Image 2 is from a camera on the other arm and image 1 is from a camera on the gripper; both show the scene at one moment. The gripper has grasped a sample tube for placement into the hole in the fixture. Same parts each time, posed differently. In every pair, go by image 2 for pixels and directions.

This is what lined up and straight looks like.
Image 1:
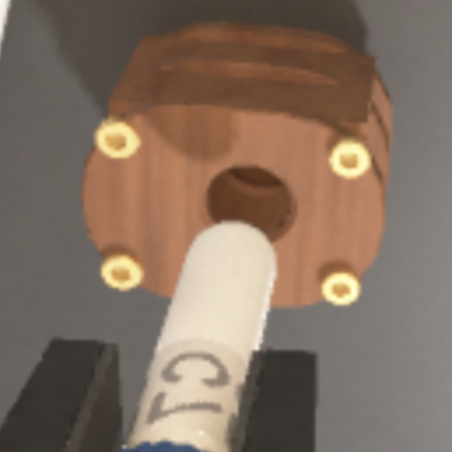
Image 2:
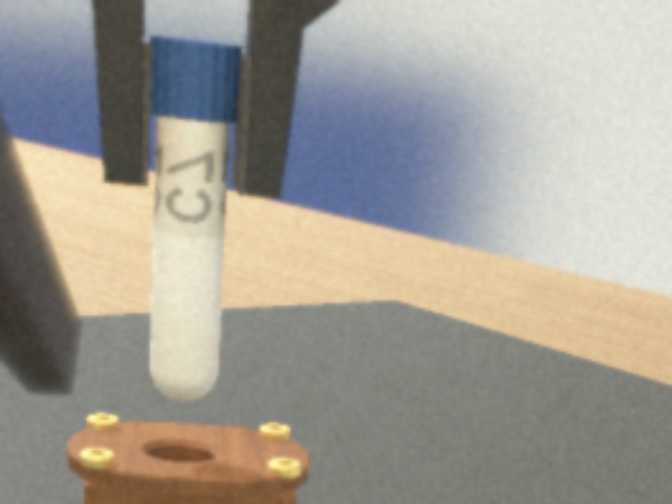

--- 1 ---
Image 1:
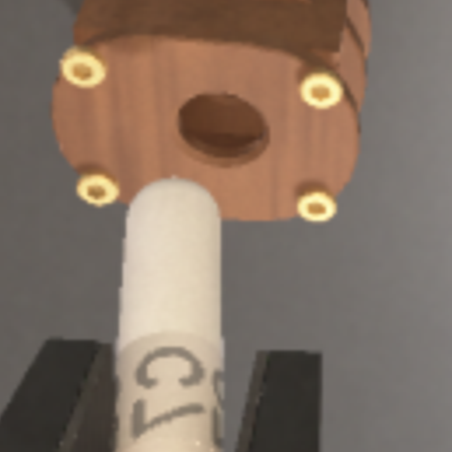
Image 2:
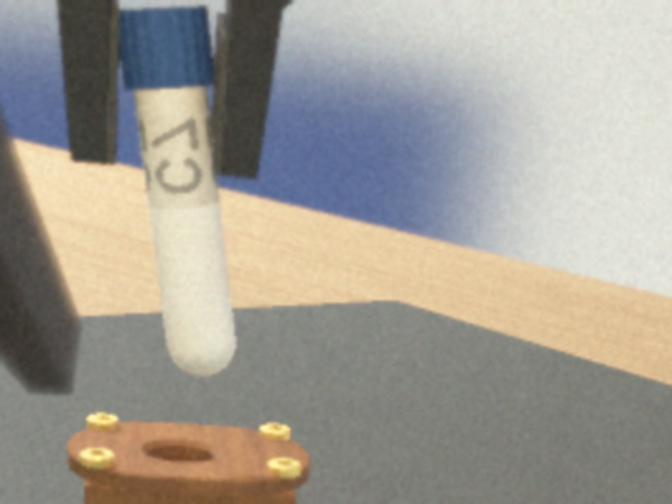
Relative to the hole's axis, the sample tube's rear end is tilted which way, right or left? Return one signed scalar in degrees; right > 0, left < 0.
-9

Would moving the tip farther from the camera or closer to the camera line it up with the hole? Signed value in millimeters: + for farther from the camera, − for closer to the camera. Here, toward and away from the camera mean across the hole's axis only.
0.7
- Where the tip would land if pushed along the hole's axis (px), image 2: [201, 452]
